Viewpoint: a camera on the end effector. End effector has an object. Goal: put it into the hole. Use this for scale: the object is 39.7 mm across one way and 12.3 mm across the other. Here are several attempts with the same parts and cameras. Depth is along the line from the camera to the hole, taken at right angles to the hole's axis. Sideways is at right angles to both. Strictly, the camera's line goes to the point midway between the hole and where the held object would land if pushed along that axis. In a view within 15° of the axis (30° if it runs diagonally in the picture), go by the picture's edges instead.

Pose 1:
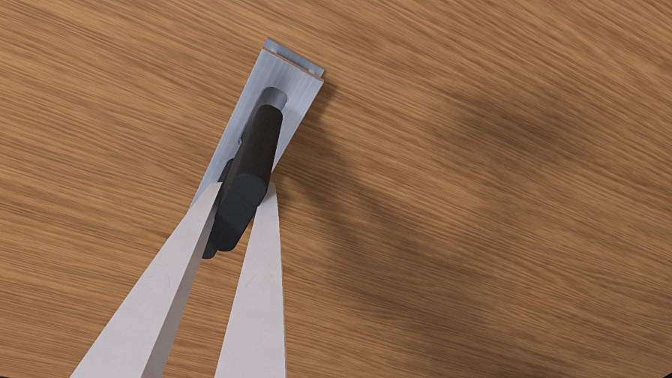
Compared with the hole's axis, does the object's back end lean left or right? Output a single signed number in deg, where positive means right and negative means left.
0
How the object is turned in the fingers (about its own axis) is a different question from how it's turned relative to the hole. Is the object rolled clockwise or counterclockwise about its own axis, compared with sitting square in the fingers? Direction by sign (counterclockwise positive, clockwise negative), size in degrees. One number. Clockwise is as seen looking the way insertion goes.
-30
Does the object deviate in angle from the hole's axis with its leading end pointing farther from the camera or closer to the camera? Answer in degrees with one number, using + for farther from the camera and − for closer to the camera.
0
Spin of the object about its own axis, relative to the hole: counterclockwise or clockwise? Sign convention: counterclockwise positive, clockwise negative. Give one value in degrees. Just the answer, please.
0
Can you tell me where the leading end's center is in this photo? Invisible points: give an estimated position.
(257, 139)
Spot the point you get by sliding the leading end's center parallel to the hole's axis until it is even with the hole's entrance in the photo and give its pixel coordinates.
(262, 122)
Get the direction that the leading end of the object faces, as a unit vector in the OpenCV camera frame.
[-0.02, -0.58, 0.81]

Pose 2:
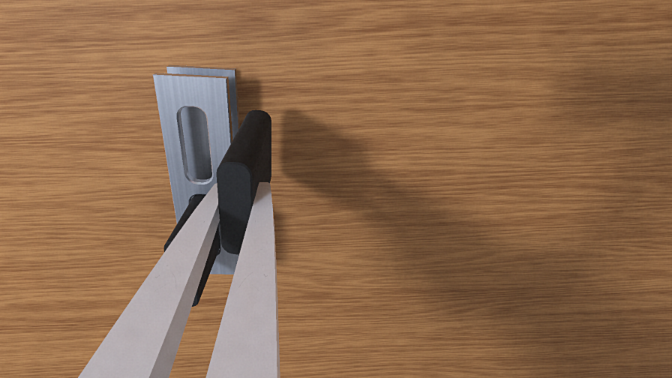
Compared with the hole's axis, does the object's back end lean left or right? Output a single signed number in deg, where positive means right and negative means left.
0
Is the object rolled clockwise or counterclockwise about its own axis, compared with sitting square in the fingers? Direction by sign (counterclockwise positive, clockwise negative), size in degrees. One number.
-4
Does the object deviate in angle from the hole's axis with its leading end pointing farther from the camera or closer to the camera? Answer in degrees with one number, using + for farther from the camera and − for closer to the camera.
0
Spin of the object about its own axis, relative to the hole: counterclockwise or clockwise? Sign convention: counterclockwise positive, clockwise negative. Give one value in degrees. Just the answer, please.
-1
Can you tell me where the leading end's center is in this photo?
(259, 148)
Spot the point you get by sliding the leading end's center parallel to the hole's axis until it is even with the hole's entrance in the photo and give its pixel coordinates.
(259, 147)
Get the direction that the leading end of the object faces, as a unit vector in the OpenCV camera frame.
[-0.03, -0.48, 0.88]

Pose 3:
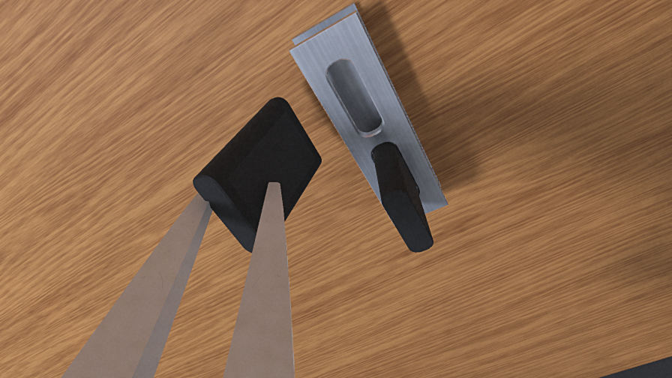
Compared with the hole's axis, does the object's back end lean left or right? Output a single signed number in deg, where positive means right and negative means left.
-21
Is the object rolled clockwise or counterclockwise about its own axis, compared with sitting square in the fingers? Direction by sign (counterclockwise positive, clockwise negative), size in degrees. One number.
30
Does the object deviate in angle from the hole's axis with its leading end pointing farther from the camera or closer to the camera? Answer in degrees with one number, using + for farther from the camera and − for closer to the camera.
-7
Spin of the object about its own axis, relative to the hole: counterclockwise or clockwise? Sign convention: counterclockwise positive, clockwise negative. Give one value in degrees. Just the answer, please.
0
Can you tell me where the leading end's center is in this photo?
(295, 133)
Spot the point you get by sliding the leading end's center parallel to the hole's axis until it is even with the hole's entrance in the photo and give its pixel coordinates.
(296, 126)
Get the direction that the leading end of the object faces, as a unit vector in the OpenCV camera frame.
[0.34, -0.63, 0.70]

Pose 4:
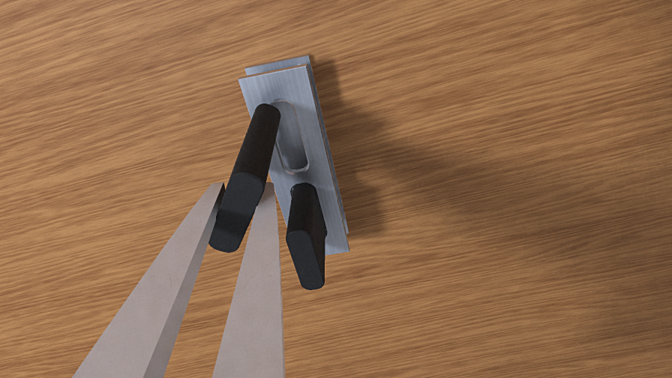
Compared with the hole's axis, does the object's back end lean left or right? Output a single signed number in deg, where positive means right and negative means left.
1
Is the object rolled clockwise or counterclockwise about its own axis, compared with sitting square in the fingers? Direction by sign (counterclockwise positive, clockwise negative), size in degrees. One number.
-25
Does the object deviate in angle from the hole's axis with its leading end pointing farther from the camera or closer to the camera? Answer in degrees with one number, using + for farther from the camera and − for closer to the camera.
-3
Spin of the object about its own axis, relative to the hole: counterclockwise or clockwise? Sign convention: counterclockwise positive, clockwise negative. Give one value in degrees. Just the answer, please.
-36
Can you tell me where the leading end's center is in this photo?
(257, 139)
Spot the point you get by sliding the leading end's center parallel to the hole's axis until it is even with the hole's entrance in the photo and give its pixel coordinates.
(260, 132)
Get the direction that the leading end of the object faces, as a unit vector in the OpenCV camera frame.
[-0.02, -0.58, 0.81]
